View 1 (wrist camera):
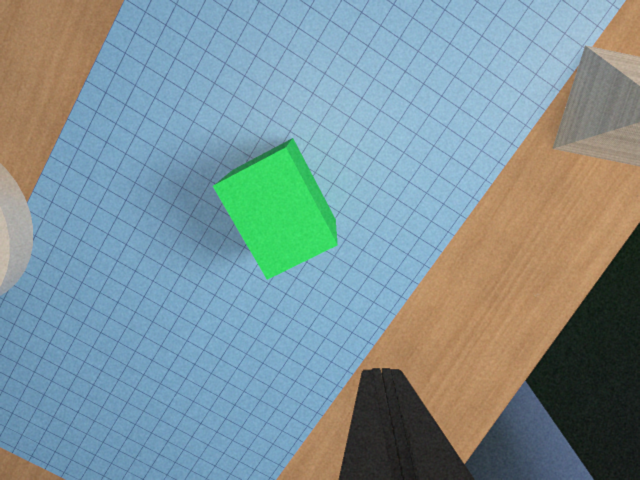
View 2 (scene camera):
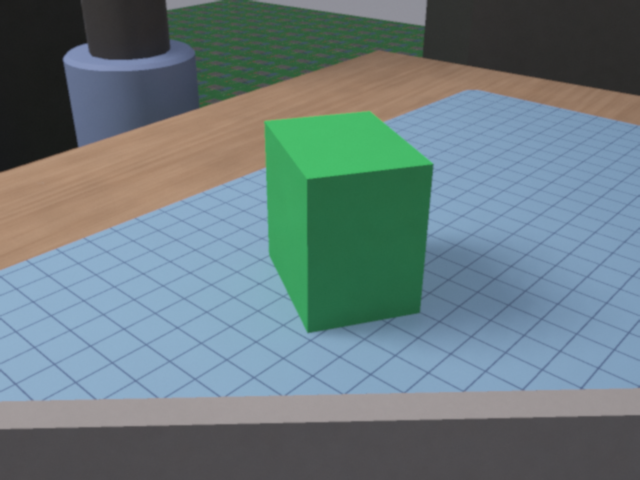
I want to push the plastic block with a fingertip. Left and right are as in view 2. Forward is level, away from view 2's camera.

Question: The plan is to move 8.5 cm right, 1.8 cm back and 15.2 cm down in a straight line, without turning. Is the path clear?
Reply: Yes
